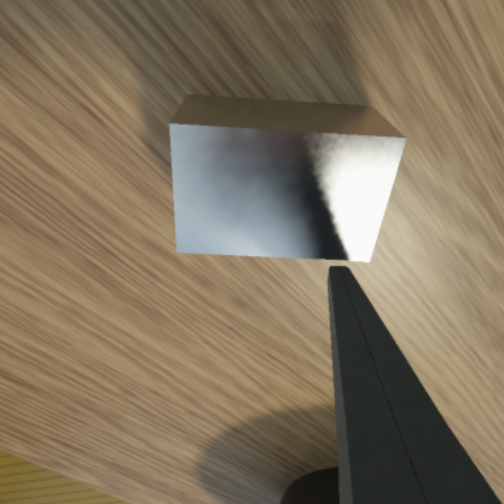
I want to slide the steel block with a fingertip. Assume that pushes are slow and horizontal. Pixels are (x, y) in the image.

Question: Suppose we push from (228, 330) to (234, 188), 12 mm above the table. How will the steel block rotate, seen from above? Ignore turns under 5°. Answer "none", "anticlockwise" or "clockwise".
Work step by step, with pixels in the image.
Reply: In the image, it goes mostly up.
The center of mass is at (277, 177).
The push's line passes left of the center of mass.
Pushing up, left of the center of mass, turns it clockwise.
Answer: clockwise
